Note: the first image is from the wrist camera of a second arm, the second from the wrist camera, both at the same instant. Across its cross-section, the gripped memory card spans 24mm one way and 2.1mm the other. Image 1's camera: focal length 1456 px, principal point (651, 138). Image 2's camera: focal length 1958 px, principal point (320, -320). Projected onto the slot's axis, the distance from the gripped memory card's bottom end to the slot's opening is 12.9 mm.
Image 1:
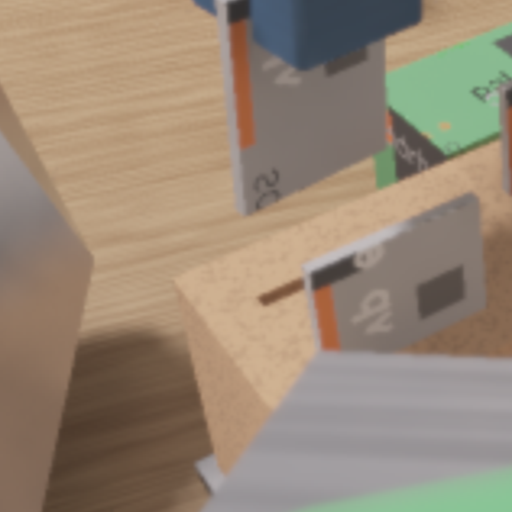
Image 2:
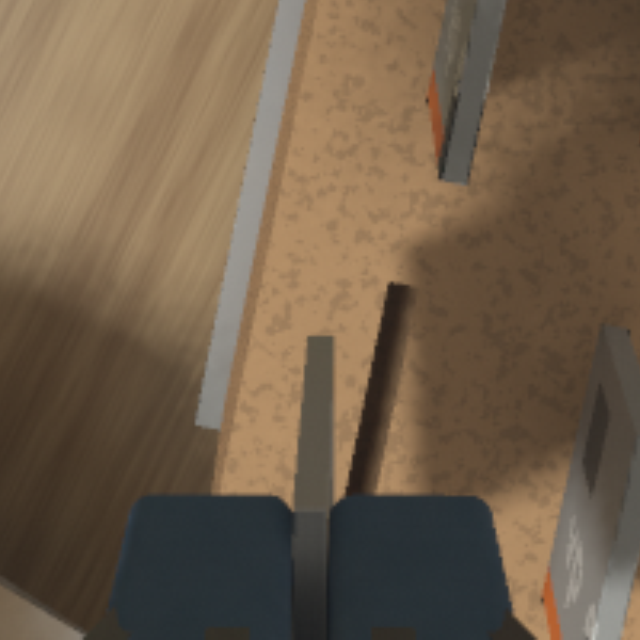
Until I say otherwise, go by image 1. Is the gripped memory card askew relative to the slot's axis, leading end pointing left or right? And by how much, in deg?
4.2° left
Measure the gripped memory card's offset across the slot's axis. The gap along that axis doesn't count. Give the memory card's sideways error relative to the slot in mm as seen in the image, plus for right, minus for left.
-2 mm
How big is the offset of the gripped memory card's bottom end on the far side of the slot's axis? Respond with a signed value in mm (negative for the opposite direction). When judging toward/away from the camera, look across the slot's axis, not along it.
4
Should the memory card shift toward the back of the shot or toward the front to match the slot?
Toward the front
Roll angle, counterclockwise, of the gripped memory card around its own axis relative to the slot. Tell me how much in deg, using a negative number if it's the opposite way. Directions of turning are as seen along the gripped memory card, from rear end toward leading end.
10.9
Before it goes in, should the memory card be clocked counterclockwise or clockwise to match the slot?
clockwise
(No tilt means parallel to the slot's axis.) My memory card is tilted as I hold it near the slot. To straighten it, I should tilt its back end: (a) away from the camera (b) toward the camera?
b
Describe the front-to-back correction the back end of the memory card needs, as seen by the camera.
Leaning toward the camera
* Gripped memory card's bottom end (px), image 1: (314, 179)
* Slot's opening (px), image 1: (340, 266)
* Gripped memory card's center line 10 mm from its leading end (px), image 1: (311, 118)
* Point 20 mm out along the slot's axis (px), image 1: (324, 154)
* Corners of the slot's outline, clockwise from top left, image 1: (255, 297), (412, 227), (421, 237), (264, 307)
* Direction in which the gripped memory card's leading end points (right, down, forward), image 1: [-0.08, 0.83, 0.54]
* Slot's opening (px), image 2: (374, 425)
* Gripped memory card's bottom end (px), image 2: (320, 492)
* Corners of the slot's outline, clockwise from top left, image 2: (388, 281), (418, 287), (360, 566), (330, 560)
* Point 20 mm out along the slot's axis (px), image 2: (378, 552)
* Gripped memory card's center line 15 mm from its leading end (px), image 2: (315, 581)
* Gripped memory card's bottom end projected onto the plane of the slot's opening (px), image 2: (322, 415)
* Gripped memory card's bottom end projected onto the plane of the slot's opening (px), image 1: (325, 249)
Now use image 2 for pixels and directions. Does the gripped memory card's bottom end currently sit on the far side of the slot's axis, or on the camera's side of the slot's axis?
Camera's side
